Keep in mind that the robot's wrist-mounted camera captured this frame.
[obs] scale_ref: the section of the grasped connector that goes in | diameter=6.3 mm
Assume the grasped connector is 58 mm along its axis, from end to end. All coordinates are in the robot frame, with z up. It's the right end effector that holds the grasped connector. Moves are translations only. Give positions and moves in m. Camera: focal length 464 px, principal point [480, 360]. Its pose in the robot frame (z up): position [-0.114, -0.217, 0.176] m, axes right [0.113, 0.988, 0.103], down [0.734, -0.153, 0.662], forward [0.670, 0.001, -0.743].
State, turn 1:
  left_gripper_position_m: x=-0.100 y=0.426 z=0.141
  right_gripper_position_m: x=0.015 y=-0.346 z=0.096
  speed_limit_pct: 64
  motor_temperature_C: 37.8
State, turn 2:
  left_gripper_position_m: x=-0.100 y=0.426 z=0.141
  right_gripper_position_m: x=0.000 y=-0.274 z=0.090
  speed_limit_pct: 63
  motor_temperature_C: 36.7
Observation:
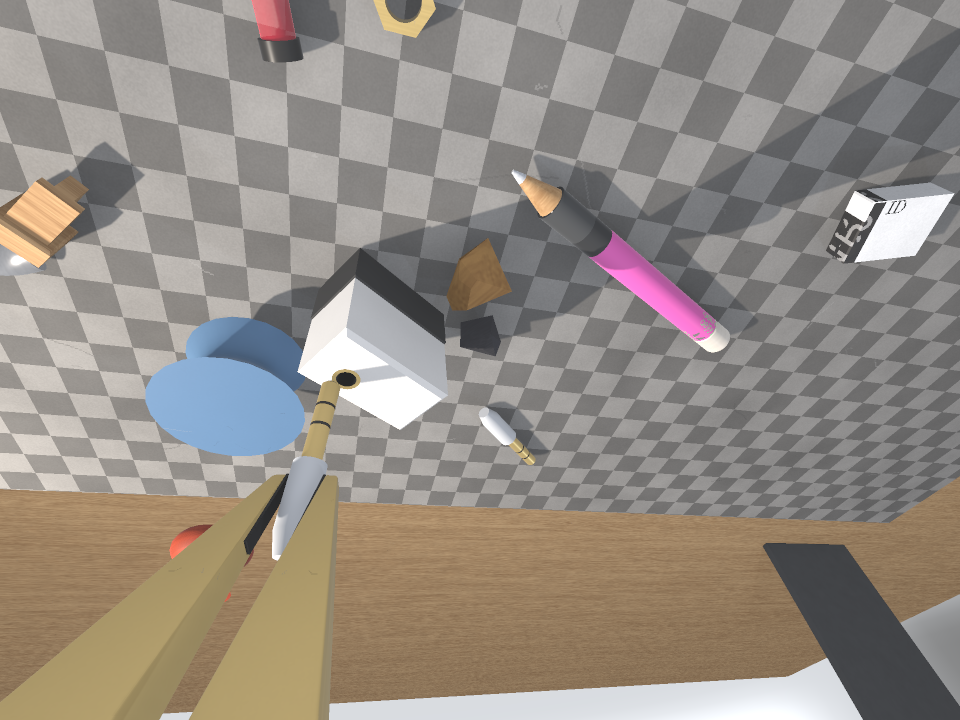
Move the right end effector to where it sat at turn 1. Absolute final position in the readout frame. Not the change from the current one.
x=0.015 y=-0.346 z=0.096
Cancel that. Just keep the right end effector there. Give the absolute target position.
x=0.000 y=-0.274 z=0.090
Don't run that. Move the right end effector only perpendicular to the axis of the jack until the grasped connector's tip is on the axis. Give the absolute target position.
x=0.000 y=-0.269 z=0.090
